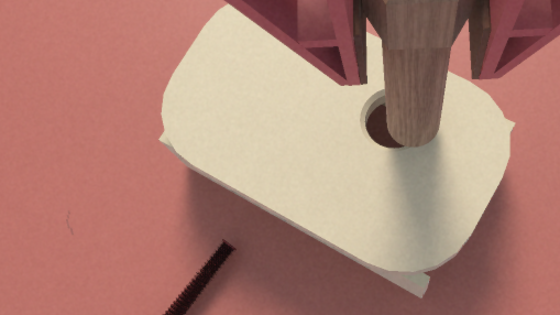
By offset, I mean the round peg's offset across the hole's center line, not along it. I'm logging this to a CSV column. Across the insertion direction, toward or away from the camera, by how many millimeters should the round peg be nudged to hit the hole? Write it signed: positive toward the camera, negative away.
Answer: -2.0
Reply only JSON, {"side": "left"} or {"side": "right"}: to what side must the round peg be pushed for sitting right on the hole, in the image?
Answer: {"side": "left"}
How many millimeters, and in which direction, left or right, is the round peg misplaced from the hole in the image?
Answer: 4.5 mm, right
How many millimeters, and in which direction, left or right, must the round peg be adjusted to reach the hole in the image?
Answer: 4.5 mm, left
